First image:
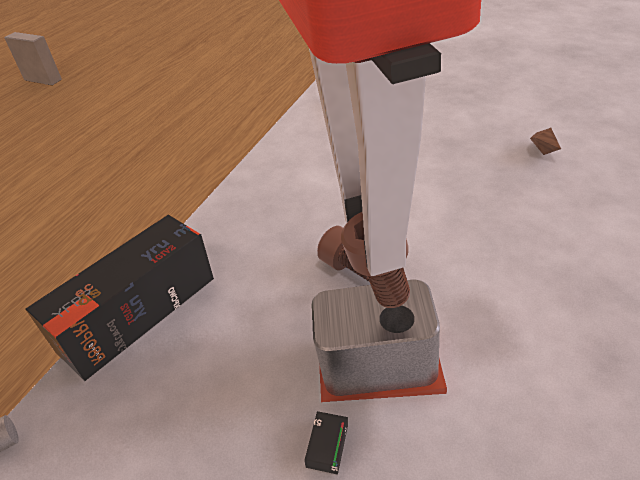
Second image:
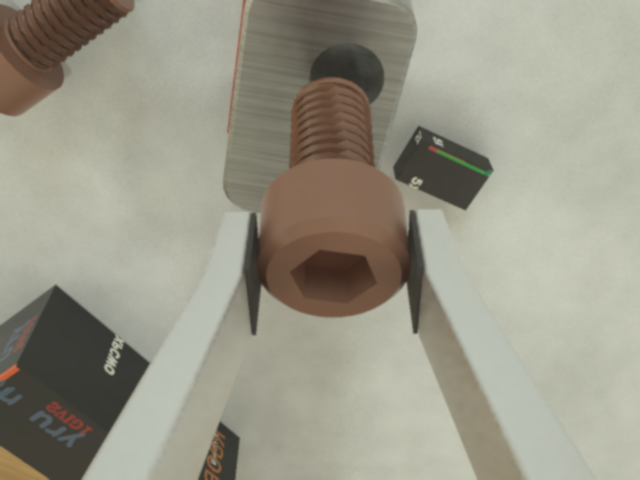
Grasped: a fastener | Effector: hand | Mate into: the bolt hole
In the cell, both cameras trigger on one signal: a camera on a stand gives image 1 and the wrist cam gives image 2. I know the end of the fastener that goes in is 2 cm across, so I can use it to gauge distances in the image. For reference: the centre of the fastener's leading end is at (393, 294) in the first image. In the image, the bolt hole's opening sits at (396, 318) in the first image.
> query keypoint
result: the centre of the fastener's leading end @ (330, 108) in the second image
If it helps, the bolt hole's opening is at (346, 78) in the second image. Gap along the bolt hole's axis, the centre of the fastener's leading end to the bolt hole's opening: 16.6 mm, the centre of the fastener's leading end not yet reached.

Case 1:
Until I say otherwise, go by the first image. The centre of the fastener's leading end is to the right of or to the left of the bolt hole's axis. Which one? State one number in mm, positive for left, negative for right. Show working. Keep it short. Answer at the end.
Tip at (393, 294), bolt hole at (396, 318)
Gap along the axis ≈ 16.6 mm
Pushed straight in, it lands at (394, 312)
Its miss has a component of 2.1 px left
Scale that way ≈ 1.74 px/mm
Offset = 2.1 / 1.74 = 1.2 mm
Final answer: 1.2
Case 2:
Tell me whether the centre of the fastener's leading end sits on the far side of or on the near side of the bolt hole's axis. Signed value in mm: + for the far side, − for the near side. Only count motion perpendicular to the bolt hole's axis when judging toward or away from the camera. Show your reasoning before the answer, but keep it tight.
The first image: tip at (393, 294), bolt hole at (396, 318)
The second image: tip at (330, 108), bolt hole at (346, 78)
Let g be the gap along the axis, d the offset away from the first image's camera, and s the offset to the right in the first image
s ≈ -1.2 mm
In the first image it looks 13.5 mm out along the axis: 0.61 g + 0.79 d = 13.5
In the second image it looks -4.4 mm across the axis (right is positive): -0.94 d + 0.35 s = -4.4
Solving: g = 16.6 mm, d = 4.2 mm
Final answer: 4.2
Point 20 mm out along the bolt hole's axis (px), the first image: (395, 296)
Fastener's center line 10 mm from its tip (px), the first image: (389, 283)
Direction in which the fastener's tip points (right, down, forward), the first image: [0.30, 0.66, 0.68]
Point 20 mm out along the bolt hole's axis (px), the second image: (348, 114)
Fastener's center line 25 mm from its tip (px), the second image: (332, 176)
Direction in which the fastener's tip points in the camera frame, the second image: [0.00, -0.73, 0.68]
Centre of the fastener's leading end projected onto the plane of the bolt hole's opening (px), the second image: (330, 78)
